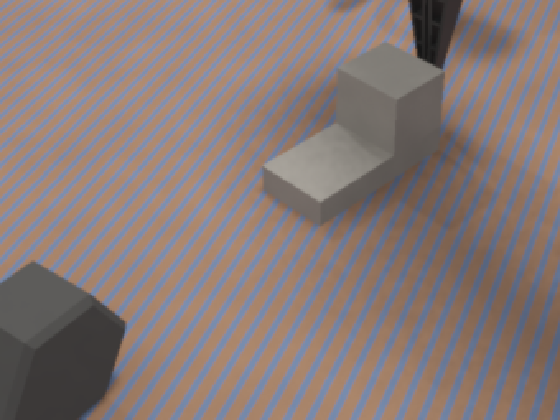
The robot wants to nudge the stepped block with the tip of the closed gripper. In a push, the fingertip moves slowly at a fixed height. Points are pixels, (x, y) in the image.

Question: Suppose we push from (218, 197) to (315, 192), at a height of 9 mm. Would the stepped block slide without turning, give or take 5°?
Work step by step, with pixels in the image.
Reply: In the image, it goes mostly right.
The center of mass is at (370, 128). Projected to the push's height, it's at (370, 144).
The push's line passes below the center of mass.
Pushing right, below the center of mass, turns it counterclockwise.
Answer: No
